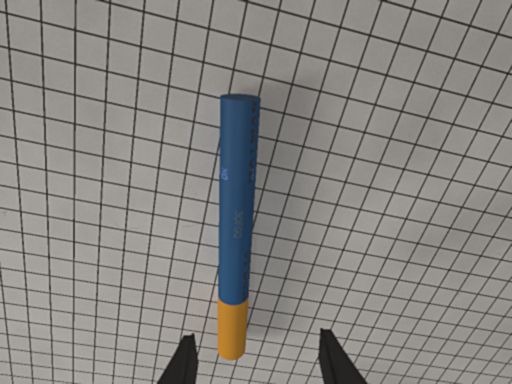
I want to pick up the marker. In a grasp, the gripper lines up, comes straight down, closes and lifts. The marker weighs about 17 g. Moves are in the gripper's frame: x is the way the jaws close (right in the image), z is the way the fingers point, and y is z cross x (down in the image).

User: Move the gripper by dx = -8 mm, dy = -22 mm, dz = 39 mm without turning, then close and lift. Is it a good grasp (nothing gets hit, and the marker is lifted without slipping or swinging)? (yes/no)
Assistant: no

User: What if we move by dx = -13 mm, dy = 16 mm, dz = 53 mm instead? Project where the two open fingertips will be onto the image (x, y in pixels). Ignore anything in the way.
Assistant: (188, 286) and (274, 282)

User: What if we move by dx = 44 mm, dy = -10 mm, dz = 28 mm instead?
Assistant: (302, 274) and (406, 270)

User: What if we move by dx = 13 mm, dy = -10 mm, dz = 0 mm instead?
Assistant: (230, 328) and (356, 323)
